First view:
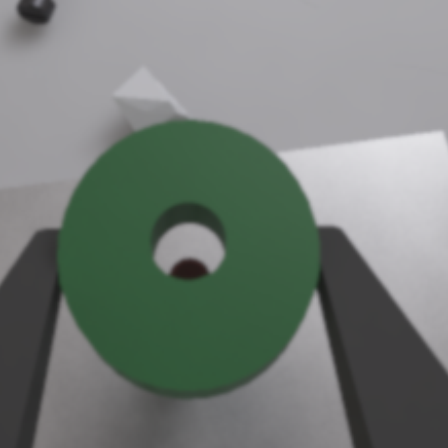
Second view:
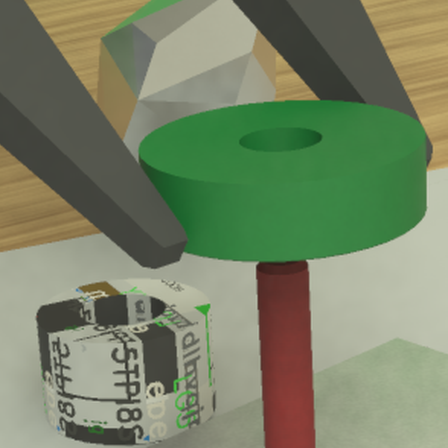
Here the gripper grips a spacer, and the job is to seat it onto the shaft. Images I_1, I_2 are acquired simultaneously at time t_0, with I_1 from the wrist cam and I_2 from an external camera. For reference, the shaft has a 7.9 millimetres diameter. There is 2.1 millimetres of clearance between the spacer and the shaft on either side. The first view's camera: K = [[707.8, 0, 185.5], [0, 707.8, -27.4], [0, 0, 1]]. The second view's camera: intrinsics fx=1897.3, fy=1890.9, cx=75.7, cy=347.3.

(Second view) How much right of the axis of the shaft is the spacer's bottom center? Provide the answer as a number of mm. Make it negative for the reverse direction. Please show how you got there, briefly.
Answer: Bottom at (284, 213), shaft at (281, 259)
Gap along the axis ≈ 7.6 mm
Pushed straight on, it lands at (286, 261)
Its miss has a component of 4.2 px right
Scale that way ≈ 6.72 px/mm
Offset = 4.2 / 6.72 = 0.6 mm
Answer: +0.6
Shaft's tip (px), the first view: (189, 278)
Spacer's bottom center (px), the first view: (189, 259)
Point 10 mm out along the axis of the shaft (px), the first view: (188, 263)
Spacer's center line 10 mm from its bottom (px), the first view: (188, 242)
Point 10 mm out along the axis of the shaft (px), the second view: (279, 195)
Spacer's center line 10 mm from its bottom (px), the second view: (281, 148)
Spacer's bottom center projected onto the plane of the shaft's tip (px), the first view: (190, 271)
